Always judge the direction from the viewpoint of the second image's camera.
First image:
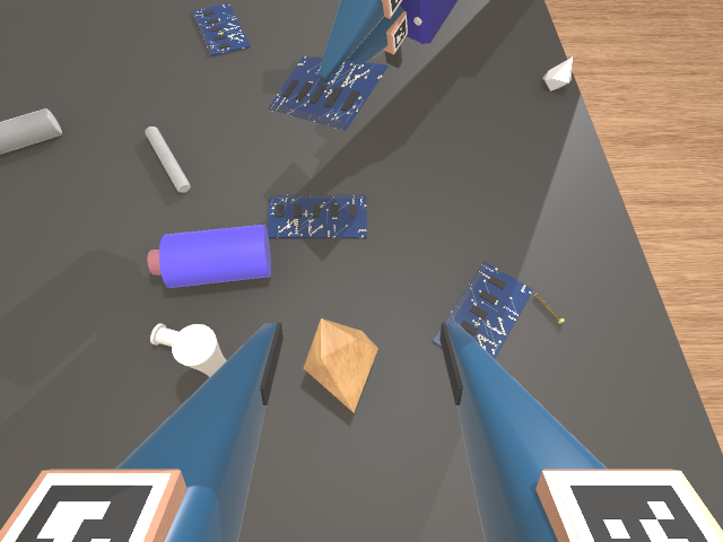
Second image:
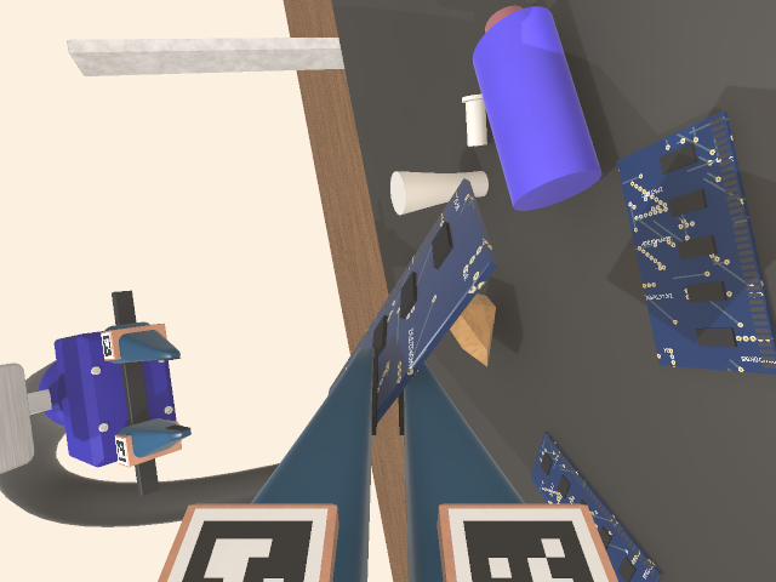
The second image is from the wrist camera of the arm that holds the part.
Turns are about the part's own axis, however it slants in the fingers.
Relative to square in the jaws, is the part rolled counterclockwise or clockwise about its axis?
clockwise
